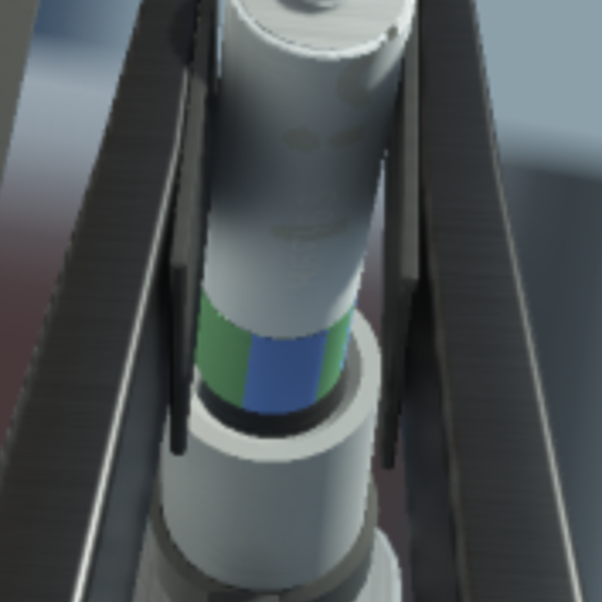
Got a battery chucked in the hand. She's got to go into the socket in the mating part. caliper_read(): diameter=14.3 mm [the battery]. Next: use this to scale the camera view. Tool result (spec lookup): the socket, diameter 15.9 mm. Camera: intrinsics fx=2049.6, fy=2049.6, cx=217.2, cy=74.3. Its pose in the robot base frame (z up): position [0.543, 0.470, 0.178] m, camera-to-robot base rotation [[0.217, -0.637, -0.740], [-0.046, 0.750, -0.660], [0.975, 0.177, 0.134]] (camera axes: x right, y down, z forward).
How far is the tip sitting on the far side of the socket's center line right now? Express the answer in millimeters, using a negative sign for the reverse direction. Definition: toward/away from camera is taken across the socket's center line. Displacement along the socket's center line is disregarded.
-6.2
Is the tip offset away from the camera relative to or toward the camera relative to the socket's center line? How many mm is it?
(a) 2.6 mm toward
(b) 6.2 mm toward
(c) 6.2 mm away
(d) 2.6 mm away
b
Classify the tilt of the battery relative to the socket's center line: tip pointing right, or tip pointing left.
left
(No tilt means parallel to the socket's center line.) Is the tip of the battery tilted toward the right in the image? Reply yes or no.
no
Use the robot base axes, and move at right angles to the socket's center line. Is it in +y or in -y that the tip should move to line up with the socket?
-y
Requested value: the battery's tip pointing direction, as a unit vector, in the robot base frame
[-0.99, 0.00, 0.16]
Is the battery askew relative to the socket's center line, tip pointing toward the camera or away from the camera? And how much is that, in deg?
0°
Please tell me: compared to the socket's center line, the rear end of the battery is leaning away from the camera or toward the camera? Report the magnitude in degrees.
0°
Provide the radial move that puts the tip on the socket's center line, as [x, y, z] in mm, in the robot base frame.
[0.1, -6.1, 0.3]
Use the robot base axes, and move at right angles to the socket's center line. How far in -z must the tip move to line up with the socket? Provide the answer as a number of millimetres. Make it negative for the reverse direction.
-0.3
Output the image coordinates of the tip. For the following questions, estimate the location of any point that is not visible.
x=268, y=350
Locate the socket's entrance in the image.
x=270, y=364
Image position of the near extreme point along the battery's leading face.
x=265, y=415
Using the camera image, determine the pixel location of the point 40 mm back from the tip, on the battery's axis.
x=309, y=71
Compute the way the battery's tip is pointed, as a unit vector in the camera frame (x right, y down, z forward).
[-0.06, 0.66, 0.75]
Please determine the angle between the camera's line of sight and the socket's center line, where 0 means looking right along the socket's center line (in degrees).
33°
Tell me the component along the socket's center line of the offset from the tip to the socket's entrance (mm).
11.6 mm
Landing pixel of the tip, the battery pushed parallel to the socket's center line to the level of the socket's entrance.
x=265, y=416
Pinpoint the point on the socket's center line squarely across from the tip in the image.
x=273, y=297
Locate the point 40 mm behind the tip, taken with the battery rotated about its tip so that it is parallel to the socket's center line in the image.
x=281, y=69
